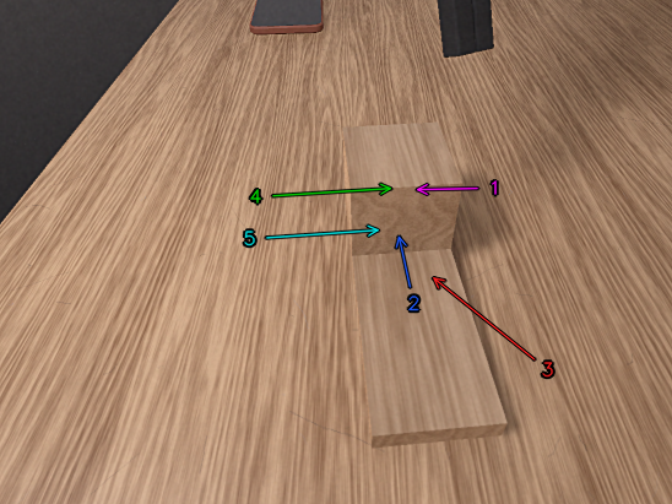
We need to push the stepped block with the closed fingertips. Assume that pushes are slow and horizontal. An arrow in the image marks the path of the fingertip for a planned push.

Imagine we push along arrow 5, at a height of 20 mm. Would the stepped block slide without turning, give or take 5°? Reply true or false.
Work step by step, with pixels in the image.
The push goes from (266, 237) to (377, 230).
In the image, it goes mostly right.
The center of mass is at (400, 227).
The push's line passes through the center of mass.
Pushing right, through the center of mass, slides it with almost no turn.
Answer: true
